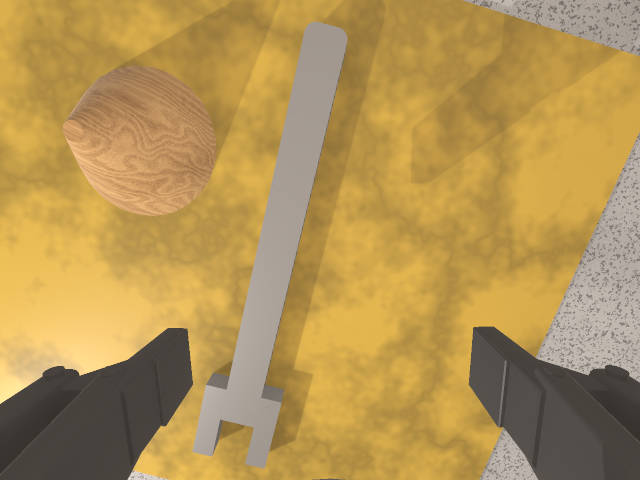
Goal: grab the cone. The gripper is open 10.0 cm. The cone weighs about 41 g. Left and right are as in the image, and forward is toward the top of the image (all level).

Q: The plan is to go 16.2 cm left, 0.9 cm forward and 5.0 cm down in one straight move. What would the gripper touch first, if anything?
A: Nothing
